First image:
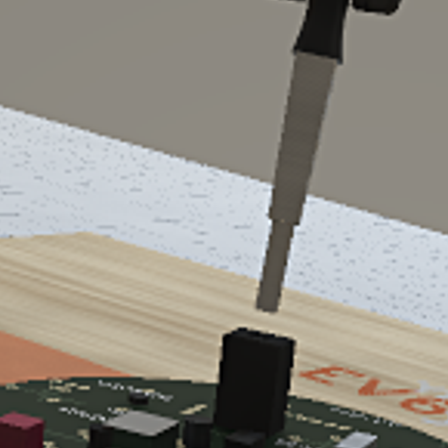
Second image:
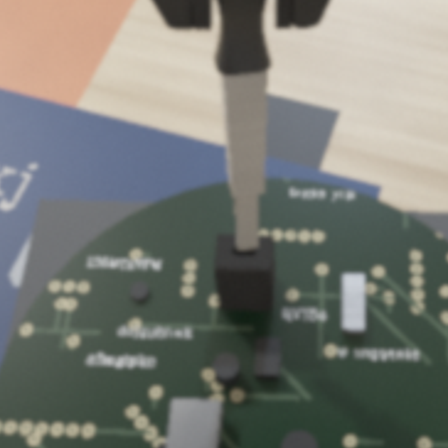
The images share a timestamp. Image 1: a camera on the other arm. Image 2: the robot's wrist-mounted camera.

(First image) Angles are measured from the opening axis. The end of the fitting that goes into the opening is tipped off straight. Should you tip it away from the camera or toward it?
away

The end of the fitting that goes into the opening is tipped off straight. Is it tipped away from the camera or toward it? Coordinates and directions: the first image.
toward

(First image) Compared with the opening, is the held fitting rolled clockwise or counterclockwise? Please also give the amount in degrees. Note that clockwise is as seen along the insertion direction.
Hard to tell from this view: somewhere between 8.0 degrees clockwise and 23.0 degrees counterclockwise. A closer look or another angle would help.

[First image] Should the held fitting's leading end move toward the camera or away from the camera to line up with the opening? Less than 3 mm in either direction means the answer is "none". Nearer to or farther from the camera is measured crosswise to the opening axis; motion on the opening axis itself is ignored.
none

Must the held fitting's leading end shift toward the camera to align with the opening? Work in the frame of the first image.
no

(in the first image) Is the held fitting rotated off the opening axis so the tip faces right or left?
left

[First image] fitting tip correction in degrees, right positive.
4.3
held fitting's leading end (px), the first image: (265, 312)
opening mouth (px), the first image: (260, 335)
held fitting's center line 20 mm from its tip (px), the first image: (292, 179)
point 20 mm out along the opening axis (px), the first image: (276, 204)
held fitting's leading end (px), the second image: (248, 246)
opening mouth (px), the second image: (244, 251)
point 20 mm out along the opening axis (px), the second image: (238, 185)
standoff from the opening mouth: 4 mm
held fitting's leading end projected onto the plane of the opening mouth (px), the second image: (248, 259)
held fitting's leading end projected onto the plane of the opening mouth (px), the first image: (262, 338)

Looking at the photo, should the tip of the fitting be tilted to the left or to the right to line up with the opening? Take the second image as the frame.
To the right.

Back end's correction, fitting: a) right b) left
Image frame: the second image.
b

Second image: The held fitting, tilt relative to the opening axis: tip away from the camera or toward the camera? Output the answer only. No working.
toward
